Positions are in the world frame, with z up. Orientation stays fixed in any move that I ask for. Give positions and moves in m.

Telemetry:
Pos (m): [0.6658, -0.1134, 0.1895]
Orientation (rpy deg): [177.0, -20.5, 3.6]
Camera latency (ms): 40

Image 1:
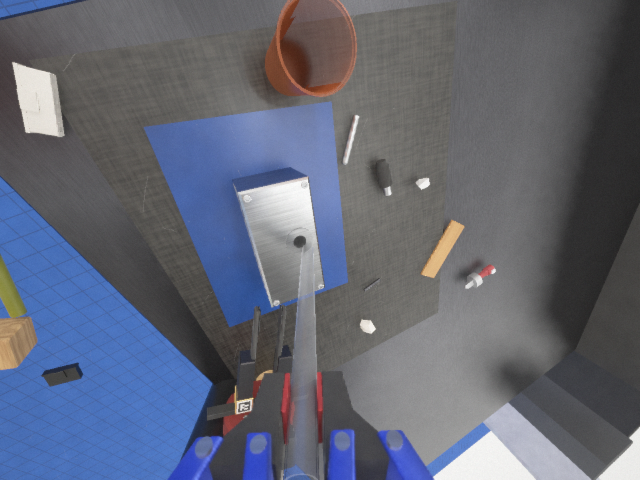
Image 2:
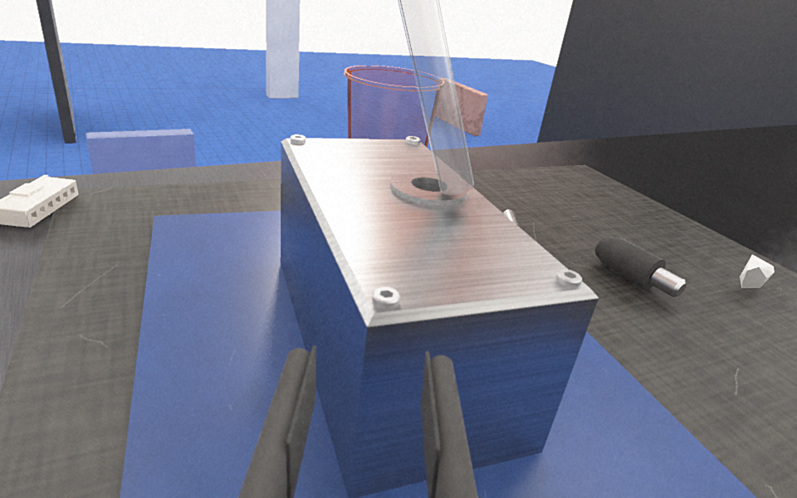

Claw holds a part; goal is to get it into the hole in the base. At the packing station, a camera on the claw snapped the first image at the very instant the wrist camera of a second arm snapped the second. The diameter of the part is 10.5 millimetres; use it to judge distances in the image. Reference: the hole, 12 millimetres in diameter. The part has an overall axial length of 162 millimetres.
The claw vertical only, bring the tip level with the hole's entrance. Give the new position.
[0.6658, -0.1134, 0.1870]

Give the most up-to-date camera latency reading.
40 ms

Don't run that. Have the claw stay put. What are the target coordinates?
[0.6658, -0.1134, 0.1895]
